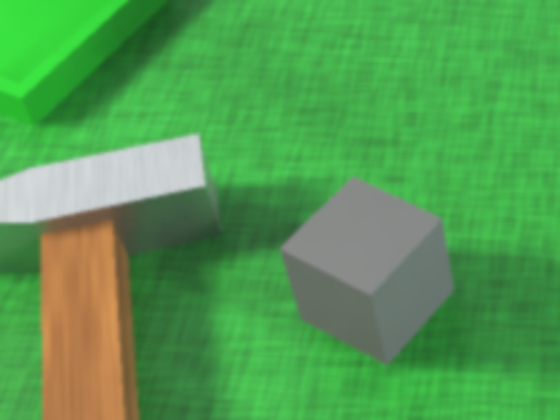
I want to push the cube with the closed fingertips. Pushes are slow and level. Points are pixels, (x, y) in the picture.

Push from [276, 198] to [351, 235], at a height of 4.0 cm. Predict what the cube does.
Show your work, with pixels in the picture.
In the picture, it goes mostly right.
The center of mass is at [370, 270]. Projected to the push's height, it's at [363, 241].
The push's line passes through the center of mass.
Pushing right, through the center of mass, slides it with almost no turn.
Answer: It slides along with almost no turn.
